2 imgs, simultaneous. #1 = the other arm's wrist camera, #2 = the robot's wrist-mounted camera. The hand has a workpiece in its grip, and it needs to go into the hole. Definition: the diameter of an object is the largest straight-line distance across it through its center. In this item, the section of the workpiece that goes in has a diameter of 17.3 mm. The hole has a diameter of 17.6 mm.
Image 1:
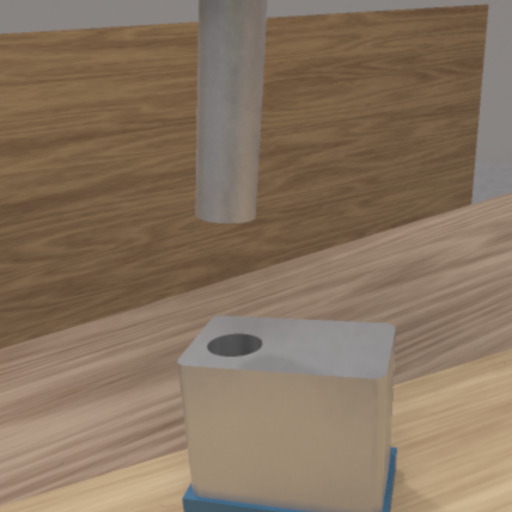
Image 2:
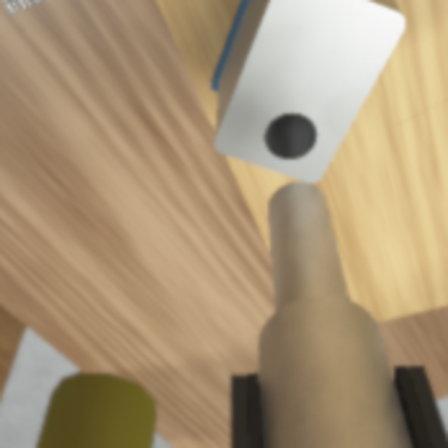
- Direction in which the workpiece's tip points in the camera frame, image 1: [-0.03, 0.90, 0.44]
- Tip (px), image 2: (297, 208)
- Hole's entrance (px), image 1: (234, 344)
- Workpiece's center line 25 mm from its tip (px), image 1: (228, 124)
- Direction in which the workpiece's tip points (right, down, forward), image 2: [0.02, -0.59, 0.80]
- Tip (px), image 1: (225, 215)
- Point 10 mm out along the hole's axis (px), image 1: (232, 315)
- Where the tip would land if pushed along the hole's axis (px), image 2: (290, 136)
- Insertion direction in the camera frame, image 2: [0.04, -0.68, 0.73]
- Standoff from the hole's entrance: 41 mm
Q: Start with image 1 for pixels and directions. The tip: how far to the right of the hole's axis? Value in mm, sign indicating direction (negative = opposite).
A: 0
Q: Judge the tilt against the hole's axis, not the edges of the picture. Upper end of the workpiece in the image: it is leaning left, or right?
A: right
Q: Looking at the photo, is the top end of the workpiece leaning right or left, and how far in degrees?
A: Right, 6°
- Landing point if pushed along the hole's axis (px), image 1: (235, 344)
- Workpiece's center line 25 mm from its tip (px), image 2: (305, 256)
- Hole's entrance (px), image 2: (290, 136)
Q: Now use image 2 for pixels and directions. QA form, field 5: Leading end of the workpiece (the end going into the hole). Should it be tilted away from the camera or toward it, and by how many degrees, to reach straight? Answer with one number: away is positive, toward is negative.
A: -6°
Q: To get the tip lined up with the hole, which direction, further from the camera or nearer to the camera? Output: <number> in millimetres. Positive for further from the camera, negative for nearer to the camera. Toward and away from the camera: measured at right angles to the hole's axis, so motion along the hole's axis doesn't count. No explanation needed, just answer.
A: 0
